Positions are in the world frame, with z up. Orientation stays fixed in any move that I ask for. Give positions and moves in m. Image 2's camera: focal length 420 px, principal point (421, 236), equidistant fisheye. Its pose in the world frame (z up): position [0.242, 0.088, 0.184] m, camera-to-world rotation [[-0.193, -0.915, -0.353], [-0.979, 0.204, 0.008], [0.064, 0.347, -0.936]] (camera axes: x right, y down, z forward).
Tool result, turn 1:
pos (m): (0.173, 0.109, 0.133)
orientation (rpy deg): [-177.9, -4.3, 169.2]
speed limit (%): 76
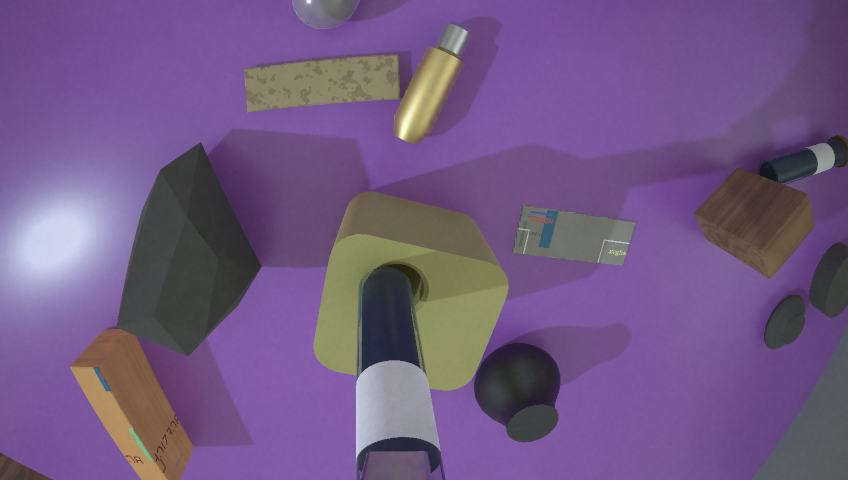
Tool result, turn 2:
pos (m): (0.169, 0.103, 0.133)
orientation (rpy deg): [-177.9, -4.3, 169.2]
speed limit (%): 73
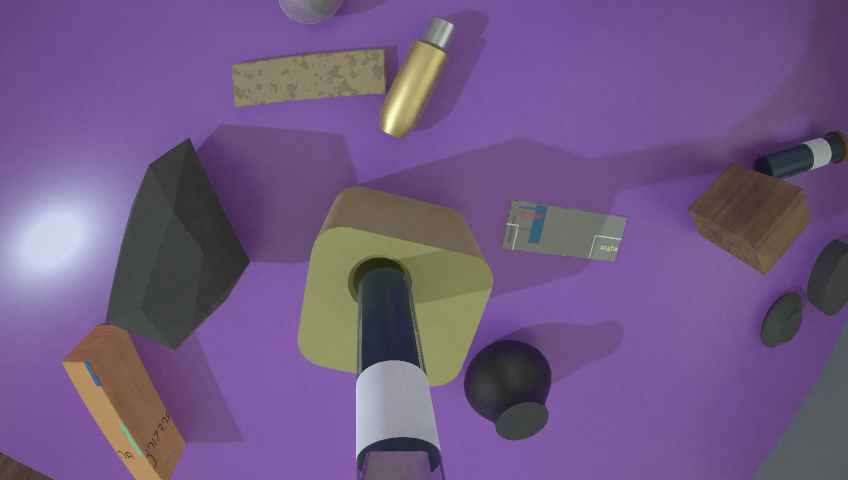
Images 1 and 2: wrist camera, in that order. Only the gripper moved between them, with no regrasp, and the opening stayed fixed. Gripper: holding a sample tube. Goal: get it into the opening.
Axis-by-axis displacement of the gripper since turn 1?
(-0.004, -0.006, 0.000)
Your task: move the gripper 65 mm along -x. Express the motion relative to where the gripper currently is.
(-0.065, 0.000, 0.000)
